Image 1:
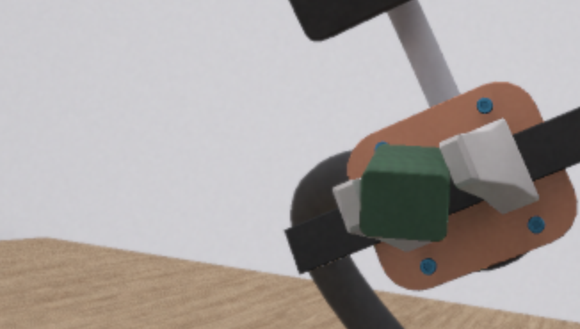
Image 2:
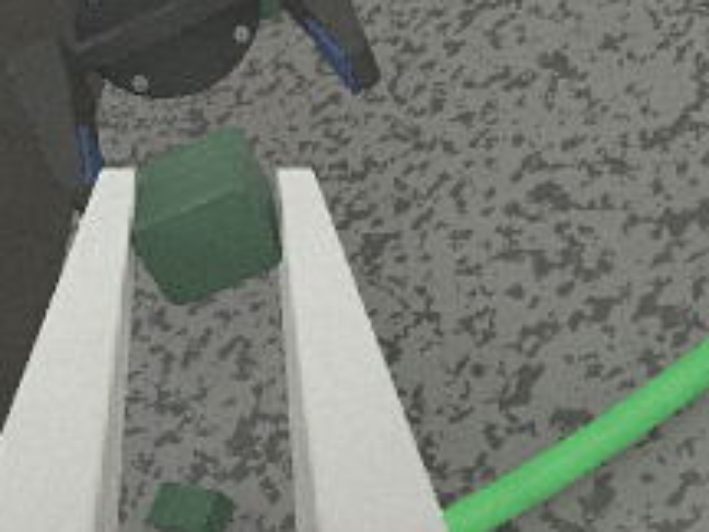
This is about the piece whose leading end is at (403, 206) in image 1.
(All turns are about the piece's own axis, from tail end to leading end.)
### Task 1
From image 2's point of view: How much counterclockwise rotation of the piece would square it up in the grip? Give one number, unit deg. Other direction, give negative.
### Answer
-27

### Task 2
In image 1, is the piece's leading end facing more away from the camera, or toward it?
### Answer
toward

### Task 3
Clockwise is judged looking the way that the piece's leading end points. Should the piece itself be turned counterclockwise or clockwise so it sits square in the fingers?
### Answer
clockwise

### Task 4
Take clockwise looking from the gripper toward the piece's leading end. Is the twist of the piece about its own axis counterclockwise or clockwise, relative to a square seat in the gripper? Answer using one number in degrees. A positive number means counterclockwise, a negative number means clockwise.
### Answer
27
